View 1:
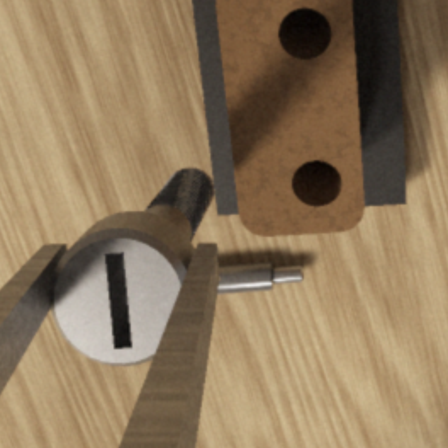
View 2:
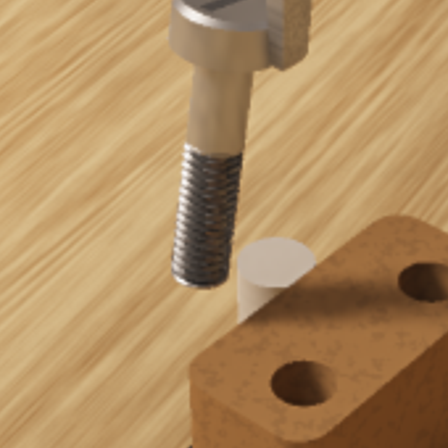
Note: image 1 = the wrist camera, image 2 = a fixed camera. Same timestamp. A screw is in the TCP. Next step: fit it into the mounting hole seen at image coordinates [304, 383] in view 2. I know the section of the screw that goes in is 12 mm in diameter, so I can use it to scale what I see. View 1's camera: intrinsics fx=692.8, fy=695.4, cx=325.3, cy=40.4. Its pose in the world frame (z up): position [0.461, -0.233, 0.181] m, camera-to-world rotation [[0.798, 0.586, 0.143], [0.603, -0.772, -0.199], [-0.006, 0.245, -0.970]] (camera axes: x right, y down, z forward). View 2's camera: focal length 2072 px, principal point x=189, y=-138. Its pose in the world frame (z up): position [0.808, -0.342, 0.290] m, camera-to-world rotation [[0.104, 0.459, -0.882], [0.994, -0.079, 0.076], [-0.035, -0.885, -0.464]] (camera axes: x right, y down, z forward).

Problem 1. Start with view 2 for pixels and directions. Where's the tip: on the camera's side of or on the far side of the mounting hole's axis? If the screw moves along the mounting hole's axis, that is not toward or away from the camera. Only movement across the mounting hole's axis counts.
far side
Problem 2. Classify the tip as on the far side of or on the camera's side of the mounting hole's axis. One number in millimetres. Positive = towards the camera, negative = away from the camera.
-23.7
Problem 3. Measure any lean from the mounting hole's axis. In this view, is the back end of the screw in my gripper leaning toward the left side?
No
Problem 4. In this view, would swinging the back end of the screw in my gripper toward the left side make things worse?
No
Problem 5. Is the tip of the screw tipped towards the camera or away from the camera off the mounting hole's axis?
towards
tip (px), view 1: x=191, y=190
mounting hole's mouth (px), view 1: x=316, y=183
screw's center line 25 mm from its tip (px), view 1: x=168, y=224
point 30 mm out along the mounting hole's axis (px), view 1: x=314, y=245
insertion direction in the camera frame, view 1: [0.01, -0.24, 0.97]
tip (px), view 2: x=199, y=274
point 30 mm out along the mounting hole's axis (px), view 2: x=302, y=258
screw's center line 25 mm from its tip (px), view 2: x=212, y=165
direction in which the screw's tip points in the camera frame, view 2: [-0.10, 0.93, 0.36]
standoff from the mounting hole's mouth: 7.7 mm
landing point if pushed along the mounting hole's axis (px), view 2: x=200, y=304
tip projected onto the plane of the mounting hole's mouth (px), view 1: x=196, y=176
